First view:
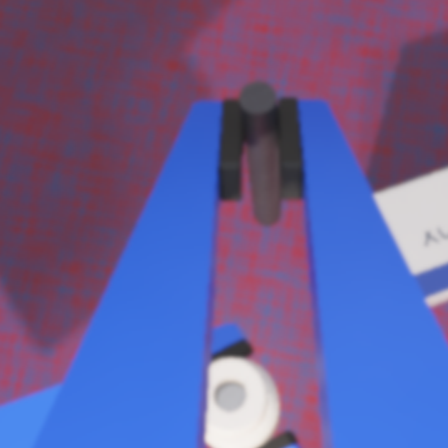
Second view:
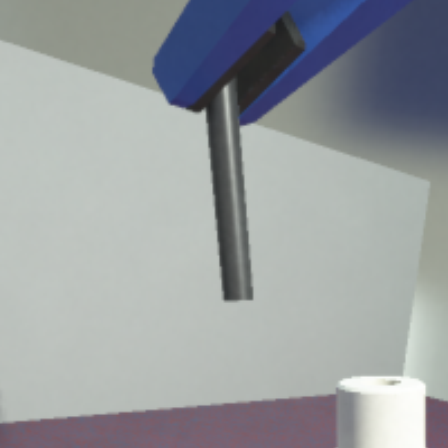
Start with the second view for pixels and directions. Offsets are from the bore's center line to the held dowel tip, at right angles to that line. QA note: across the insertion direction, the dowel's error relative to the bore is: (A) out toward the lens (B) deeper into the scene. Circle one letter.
B
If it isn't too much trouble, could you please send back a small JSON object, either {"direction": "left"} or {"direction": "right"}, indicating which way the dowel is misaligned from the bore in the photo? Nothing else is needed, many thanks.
{"direction": "left"}
